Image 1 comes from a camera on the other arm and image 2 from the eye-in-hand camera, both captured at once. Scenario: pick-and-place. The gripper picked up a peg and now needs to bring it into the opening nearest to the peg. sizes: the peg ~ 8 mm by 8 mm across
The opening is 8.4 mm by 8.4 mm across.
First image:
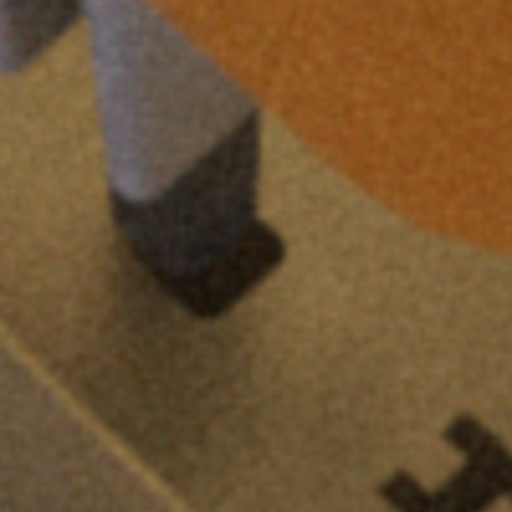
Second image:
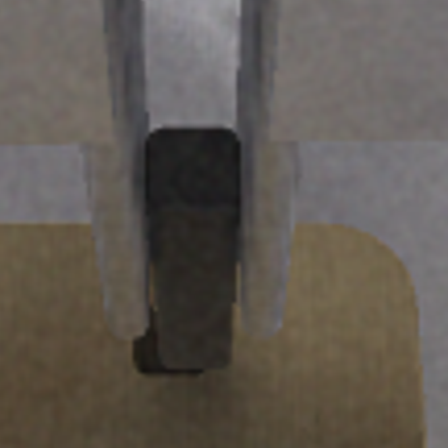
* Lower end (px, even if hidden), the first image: (184, 213)
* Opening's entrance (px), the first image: (208, 249)
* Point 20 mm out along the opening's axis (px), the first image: (209, 103)
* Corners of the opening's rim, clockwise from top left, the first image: (120, 246), (211, 171), (297, 251), (206, 329)
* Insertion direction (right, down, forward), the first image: [0.00, 0.42, 0.91]
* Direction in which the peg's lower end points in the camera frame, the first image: [0.00, 0.42, 0.91]
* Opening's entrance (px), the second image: (171, 339)
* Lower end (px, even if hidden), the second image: (195, 336)
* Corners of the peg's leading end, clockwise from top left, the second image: (162, 306), (227, 306), (228, 366), (162, 367)
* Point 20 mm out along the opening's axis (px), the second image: (167, 266)
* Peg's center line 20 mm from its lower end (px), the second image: (194, 262)
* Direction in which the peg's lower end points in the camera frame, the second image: [-0.05, 0.50, 0.86]
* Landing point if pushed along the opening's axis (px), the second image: (195, 340)
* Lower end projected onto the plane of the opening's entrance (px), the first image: (184, 222)

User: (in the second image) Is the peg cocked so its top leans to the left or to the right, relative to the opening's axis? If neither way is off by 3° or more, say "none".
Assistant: none

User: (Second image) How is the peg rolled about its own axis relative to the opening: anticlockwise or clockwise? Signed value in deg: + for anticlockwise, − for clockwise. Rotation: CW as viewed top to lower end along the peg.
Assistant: 0.9

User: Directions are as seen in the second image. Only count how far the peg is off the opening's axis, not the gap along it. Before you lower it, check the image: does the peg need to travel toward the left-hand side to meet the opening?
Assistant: Yes

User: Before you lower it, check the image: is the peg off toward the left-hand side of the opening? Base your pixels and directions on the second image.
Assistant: No

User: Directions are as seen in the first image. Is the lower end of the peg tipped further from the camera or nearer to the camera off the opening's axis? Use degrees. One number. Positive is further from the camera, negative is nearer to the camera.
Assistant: 0.0
